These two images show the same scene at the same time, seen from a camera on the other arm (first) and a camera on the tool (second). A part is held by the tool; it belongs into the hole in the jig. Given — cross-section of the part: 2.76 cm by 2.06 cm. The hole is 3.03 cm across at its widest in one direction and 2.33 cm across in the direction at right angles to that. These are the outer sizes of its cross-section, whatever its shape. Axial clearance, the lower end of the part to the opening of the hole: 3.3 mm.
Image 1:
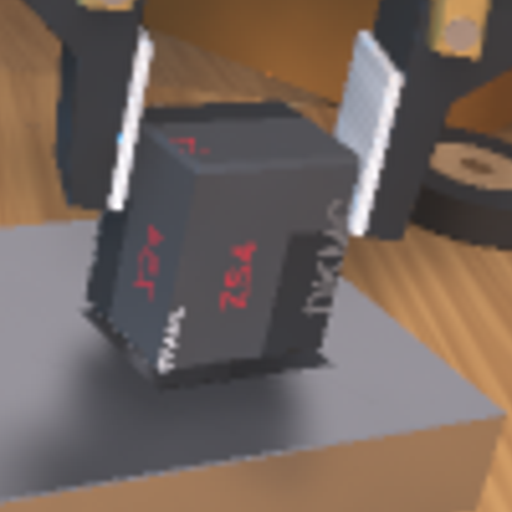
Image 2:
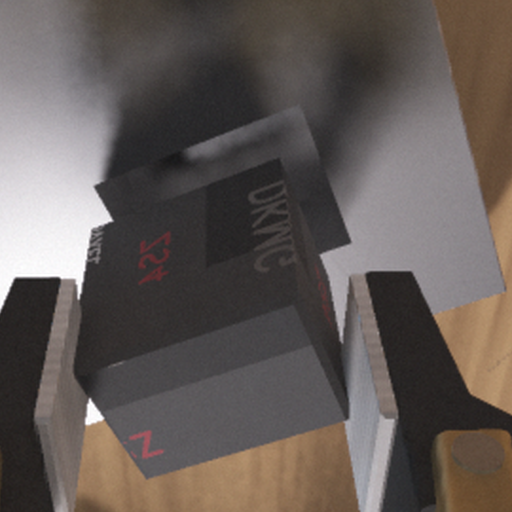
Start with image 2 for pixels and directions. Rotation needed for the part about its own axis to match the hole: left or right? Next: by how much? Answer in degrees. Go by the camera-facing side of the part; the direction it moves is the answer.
0°
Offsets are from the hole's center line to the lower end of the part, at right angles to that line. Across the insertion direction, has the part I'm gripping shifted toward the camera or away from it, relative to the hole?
It has shifted away from the camera.
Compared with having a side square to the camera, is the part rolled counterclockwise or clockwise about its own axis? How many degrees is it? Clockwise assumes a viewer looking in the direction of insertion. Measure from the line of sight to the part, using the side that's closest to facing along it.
Counterclockwise, 22°
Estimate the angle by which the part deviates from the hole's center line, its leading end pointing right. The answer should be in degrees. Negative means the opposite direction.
0
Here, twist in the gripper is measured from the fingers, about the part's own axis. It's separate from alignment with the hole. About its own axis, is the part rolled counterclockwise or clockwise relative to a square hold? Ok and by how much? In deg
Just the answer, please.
Counterclockwise, 22°
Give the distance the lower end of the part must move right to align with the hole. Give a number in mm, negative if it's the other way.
+2.0
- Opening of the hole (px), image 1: (206, 337)
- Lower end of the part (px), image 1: (202, 327)
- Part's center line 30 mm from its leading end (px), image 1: (243, 136)
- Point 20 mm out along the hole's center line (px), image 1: (233, 214)
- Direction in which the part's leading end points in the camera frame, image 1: [-0.16, 0.82, 0.55]
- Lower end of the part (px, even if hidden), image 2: (212, 249)
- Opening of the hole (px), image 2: (225, 215)
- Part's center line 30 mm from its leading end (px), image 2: (215, 394)
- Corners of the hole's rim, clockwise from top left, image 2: (92, 185), (299, 104), (352, 243), (163, 308)
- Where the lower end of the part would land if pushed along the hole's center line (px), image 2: (212, 236)
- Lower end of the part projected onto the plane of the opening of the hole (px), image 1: (197, 348)
